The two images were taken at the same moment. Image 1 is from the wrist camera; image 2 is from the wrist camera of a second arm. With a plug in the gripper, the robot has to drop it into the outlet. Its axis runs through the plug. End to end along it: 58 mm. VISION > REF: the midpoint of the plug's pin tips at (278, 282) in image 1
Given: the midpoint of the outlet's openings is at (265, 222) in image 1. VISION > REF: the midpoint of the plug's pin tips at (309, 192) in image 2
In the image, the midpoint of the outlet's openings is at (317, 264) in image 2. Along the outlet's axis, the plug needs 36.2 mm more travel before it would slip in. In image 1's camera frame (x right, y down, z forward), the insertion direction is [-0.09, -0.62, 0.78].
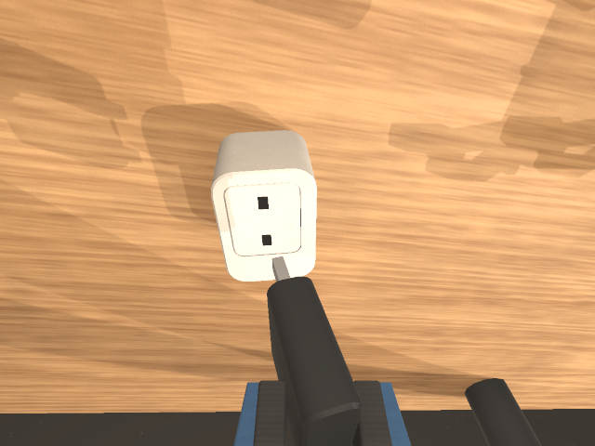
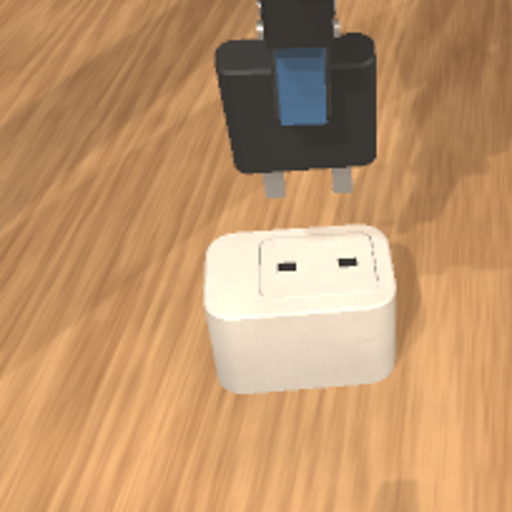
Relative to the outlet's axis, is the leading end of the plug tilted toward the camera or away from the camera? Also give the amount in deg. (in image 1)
toward, 1 degree
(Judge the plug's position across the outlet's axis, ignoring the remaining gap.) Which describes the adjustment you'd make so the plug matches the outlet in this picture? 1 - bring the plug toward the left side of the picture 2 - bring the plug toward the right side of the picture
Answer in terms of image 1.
1
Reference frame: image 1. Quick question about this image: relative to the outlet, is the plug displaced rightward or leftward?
It's displaced rightward.
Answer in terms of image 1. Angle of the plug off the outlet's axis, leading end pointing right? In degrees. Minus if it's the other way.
-11
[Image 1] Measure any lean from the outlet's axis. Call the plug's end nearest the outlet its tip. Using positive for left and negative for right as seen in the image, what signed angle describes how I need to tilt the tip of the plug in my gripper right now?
-11°
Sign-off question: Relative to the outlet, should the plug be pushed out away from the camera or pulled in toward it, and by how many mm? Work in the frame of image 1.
In toward the camera, 1 mm
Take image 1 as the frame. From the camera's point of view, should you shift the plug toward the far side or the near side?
The near side
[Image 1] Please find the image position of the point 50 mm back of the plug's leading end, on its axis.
(320, 416)
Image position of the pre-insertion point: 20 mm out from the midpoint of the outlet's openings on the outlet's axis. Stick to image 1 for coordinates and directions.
(265, 252)
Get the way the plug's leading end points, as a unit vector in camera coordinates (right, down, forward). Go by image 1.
[-0.27, -0.62, 0.74]
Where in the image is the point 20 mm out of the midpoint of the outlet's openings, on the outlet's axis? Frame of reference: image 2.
(314, 221)
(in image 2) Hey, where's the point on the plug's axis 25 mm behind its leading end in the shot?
(303, 137)
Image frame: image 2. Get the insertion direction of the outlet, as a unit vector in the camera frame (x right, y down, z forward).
[0.00, 0.73, 0.69]
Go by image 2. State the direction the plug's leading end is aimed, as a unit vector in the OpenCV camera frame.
[0.00, 0.59, 0.81]
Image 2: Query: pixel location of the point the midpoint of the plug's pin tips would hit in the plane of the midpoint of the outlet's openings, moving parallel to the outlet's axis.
(314, 273)
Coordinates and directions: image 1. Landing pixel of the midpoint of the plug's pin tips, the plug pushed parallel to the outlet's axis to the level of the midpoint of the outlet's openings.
(274, 223)
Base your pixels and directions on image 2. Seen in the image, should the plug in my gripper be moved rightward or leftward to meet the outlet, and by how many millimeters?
Rightward, 1 mm
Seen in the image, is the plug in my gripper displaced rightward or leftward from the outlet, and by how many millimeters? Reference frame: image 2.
Leftward, 1 mm
